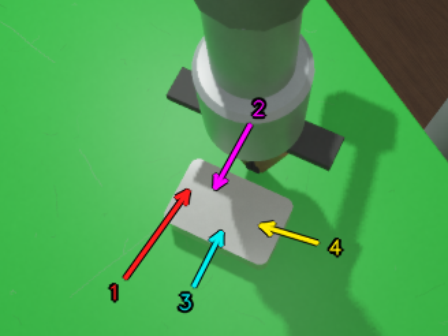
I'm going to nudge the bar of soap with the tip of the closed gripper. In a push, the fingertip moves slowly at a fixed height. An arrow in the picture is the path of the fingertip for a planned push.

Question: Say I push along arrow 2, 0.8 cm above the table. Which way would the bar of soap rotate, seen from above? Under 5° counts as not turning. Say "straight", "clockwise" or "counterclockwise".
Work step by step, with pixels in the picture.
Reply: The push goes from [249, 125] to [215, 187].
In the picture, it goes mostly down.
The center of mass is at [229, 214].
The push's line passes left of the center of mass.
Pushing down, left of the center of mass, turns it counterclockwise.
Answer: counterclockwise
